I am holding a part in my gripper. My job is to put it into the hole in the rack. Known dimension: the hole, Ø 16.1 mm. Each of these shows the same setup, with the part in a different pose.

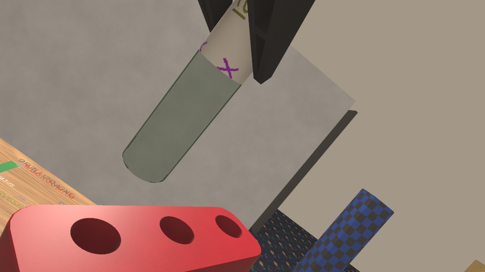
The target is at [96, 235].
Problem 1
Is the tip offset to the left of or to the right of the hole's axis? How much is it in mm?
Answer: Right, 2 mm

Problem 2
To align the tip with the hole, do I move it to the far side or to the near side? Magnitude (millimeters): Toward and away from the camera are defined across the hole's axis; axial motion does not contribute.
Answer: Near side, 3 mm

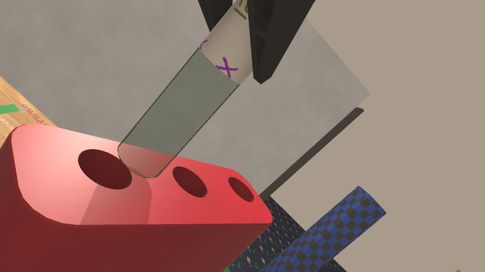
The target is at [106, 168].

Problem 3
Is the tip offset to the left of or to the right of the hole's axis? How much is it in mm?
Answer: Right, 6 mm

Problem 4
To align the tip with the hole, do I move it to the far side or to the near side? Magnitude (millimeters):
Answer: Near side, 8 mm

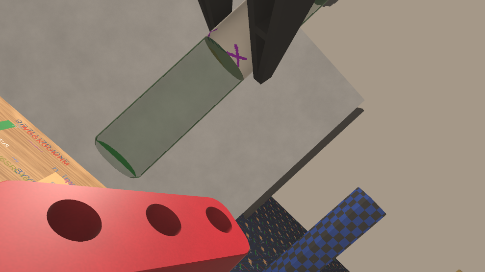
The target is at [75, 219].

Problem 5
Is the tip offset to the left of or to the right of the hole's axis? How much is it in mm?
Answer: Left, 1 mm

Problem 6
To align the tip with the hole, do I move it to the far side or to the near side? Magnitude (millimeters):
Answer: Far side, 4 mm

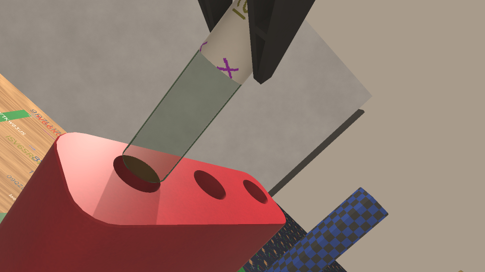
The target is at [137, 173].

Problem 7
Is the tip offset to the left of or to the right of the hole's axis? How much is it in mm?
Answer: 0 mm

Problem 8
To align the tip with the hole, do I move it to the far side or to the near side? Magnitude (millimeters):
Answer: Near side, 2 mm

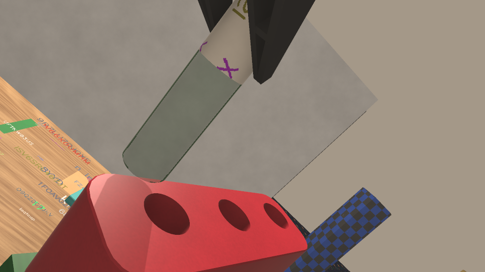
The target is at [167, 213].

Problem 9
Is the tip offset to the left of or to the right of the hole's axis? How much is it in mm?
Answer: Left, 15 mm

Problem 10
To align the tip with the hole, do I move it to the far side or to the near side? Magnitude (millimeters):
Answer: Near side, 7 mm

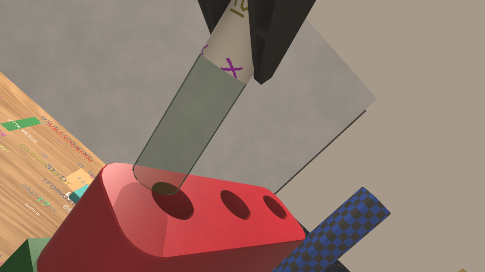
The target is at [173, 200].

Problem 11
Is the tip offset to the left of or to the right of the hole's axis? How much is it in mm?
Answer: Left, 8 mm

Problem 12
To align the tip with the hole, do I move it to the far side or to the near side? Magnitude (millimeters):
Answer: Far side, 3 mm

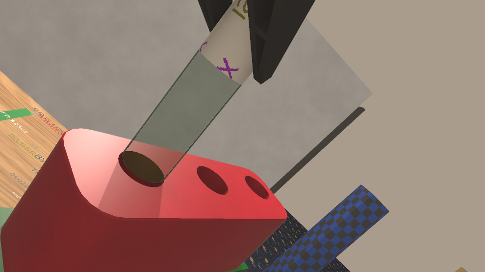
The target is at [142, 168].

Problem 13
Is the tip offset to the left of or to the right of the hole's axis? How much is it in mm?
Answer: 0 mm

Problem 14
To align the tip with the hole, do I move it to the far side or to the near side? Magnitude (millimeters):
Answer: 0 mm
